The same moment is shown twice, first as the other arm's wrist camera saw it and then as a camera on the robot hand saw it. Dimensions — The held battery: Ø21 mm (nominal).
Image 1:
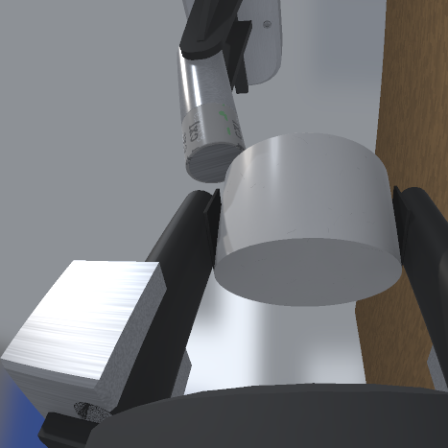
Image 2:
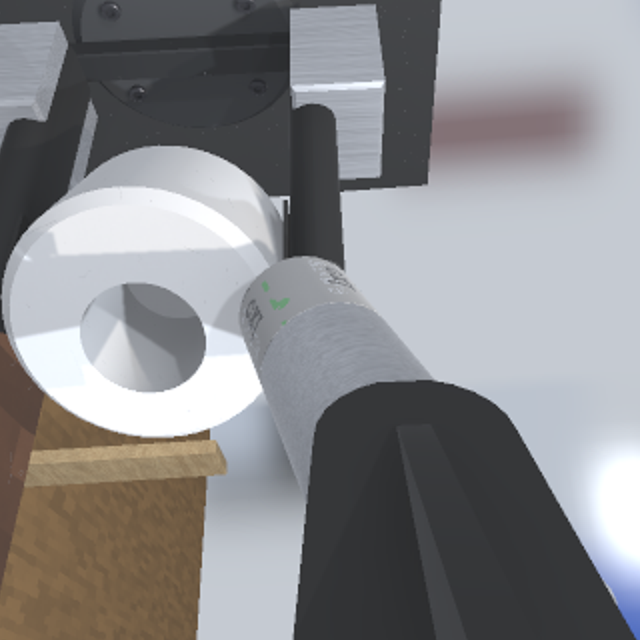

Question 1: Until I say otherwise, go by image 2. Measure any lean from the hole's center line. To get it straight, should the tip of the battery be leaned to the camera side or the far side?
Lean it 6° to the camera side.

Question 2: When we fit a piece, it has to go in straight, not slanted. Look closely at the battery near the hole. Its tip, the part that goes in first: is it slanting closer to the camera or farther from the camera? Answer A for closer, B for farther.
B

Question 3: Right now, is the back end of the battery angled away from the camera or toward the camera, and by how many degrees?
Toward the camera, 6 degrees

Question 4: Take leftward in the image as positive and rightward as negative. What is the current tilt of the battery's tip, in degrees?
14°

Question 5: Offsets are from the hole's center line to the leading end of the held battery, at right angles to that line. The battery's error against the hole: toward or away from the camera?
Toward

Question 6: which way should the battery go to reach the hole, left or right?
left
